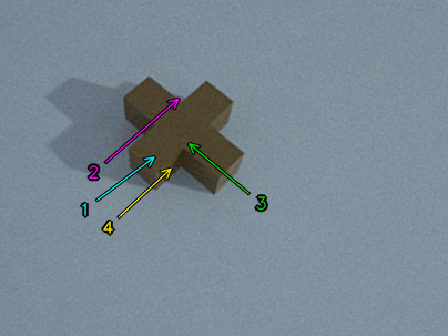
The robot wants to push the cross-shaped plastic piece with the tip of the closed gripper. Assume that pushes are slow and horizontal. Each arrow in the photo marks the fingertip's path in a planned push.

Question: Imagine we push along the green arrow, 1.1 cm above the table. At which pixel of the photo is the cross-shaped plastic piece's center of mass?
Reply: (181, 134)

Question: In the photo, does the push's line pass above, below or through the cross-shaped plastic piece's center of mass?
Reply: Through it

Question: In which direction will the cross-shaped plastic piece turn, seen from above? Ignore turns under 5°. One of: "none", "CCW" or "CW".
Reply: none
